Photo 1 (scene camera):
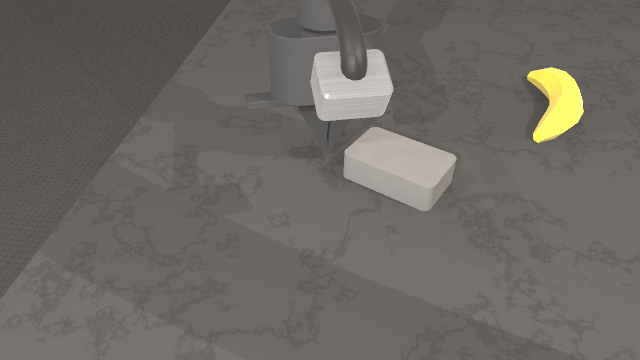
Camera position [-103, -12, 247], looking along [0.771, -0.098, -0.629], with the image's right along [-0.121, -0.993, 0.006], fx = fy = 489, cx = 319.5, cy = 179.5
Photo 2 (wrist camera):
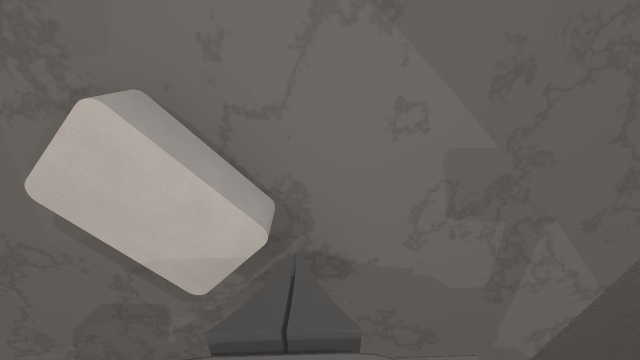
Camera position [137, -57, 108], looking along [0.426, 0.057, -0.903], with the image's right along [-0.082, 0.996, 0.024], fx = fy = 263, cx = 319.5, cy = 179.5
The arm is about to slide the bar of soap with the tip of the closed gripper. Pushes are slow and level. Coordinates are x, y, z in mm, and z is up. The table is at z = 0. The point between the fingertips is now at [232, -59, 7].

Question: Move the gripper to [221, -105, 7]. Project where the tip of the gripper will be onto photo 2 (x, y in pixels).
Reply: [198, 241]

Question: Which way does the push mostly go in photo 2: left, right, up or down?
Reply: left

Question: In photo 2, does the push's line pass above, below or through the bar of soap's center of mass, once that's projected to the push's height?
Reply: Below it

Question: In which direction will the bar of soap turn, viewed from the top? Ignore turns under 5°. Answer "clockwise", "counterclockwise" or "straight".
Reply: clockwise
